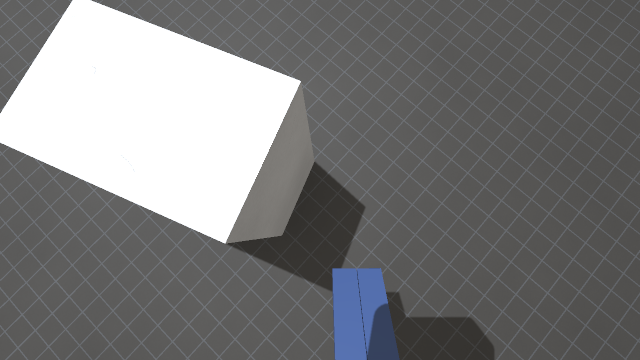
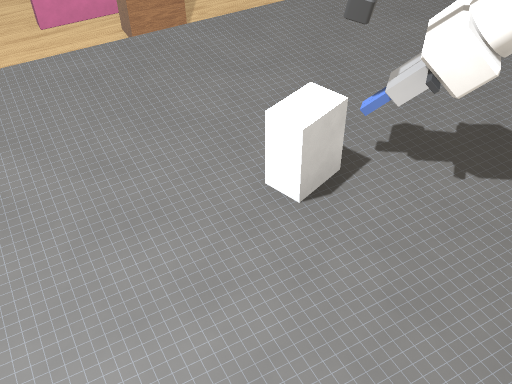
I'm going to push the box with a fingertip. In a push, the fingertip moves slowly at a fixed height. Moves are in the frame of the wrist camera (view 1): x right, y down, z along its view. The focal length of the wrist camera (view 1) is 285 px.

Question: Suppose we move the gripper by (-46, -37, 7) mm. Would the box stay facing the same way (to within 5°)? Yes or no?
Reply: Yes
